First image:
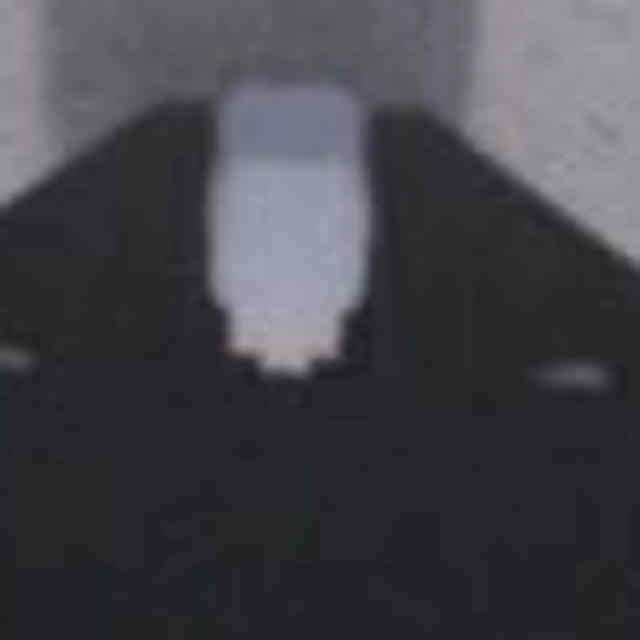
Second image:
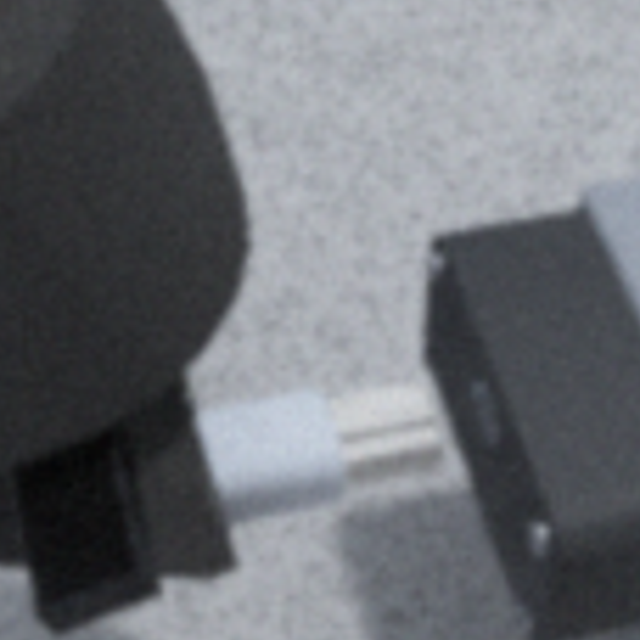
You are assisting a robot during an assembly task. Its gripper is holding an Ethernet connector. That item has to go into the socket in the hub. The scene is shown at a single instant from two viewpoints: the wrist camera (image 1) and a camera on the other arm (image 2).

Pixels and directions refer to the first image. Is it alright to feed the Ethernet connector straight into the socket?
Yes. It's lined up and straight, so guide it straight in.
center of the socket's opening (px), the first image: [285, 364]
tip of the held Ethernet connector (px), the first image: [285, 332]
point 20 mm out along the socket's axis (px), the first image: [287, 287]
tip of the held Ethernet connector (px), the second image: [429, 424]
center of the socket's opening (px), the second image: [485, 413]
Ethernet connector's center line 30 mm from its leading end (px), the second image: [234, 464]
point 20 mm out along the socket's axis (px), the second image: [357, 439]
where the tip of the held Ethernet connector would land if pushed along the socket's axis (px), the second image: [485, 413]
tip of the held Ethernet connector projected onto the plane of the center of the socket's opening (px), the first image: [285, 364]
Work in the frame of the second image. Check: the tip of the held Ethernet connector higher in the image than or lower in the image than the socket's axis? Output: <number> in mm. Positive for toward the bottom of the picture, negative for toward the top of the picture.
0.0
